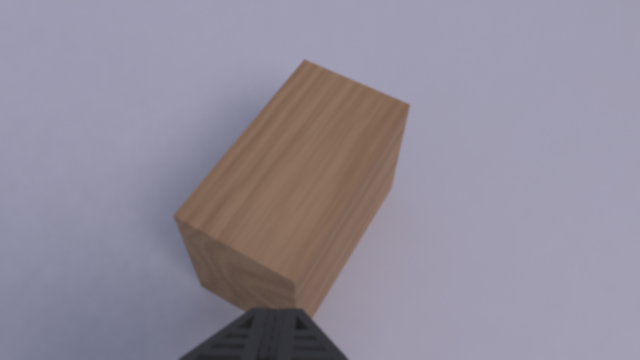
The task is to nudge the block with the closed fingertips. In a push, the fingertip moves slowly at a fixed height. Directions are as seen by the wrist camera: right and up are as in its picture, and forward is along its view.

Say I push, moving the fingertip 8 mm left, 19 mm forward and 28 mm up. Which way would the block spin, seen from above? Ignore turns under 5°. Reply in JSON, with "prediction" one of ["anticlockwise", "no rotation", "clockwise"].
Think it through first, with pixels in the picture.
The push goes from (277, 323) to (256, 212).
In the picture, it goes mostly up.
The center of mass is at (301, 199). Projected to the push's height, it's at (300, 163).
The push's line passes left of the center of mass.
Pushing up, left of the center of mass, turns it clockwise.
Answer: {"prediction": "clockwise"}

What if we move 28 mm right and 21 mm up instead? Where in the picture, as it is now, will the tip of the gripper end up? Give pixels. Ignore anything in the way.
(383, 243)

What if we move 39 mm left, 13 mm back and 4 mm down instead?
(112, 353)

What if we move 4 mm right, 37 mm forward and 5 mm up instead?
(299, 281)

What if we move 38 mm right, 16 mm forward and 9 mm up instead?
(412, 278)
